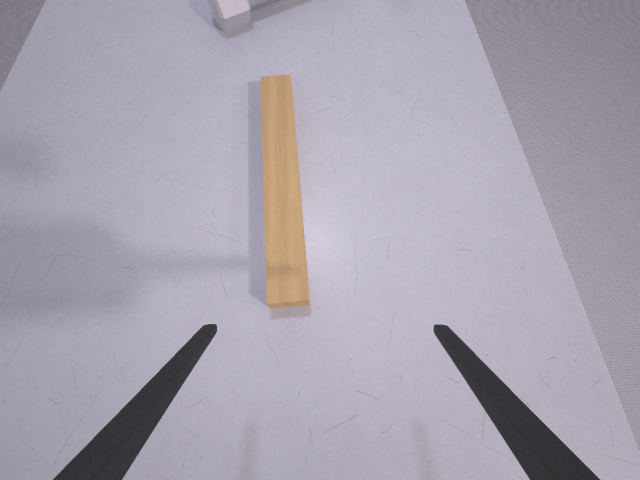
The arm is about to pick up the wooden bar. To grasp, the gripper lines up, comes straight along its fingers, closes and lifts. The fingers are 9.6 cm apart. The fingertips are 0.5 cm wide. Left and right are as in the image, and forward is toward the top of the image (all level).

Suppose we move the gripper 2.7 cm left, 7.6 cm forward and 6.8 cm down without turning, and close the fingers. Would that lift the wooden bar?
No.
